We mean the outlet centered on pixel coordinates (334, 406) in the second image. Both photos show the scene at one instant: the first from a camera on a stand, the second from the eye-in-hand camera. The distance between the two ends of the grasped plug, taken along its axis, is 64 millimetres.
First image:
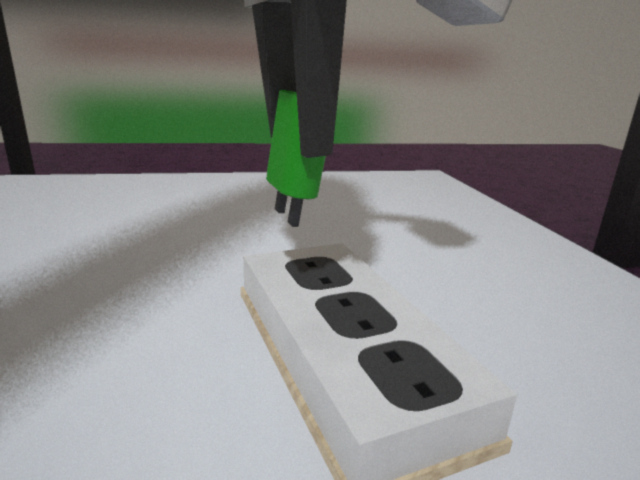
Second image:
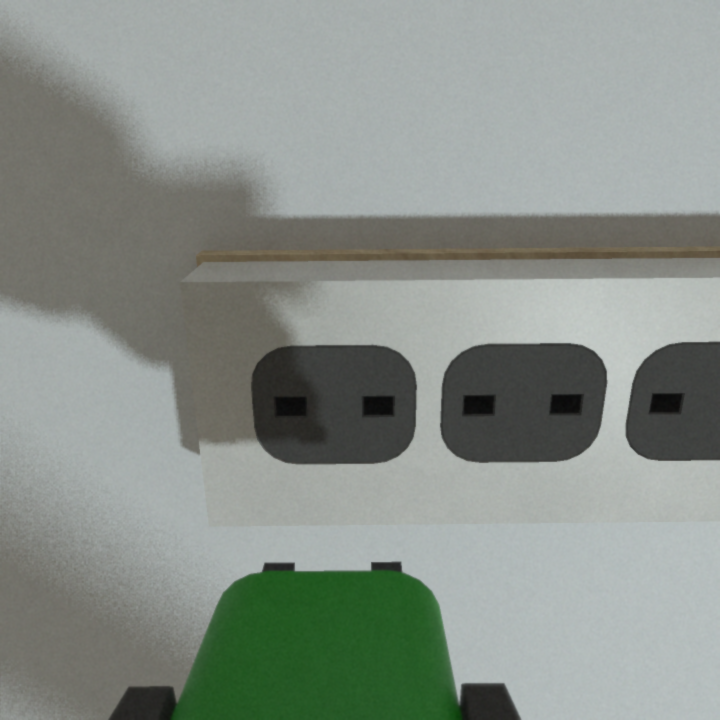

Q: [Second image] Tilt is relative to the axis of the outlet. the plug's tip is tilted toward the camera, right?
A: no
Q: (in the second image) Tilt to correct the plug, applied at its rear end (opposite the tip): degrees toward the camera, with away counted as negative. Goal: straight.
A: -9°
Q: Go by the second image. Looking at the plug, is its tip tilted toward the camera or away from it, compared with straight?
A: away
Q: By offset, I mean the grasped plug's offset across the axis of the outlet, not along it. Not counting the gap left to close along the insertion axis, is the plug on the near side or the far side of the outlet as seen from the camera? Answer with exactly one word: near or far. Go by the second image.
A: far
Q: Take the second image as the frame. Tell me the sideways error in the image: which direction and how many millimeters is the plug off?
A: Right, 3 mm
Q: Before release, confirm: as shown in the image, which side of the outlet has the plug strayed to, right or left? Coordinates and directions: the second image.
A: Right
